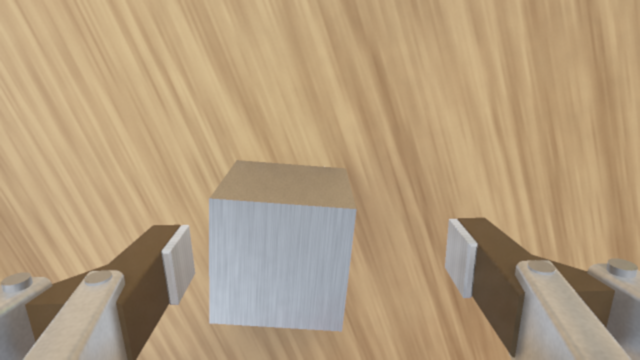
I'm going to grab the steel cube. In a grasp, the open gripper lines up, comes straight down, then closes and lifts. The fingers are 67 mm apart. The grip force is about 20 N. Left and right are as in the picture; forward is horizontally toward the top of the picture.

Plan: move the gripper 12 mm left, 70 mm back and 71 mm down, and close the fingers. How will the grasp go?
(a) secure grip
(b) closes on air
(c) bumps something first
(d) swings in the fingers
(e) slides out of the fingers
e

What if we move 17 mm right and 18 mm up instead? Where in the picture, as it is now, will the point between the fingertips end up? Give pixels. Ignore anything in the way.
[397, 284]

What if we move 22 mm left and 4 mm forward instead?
[236, 232]
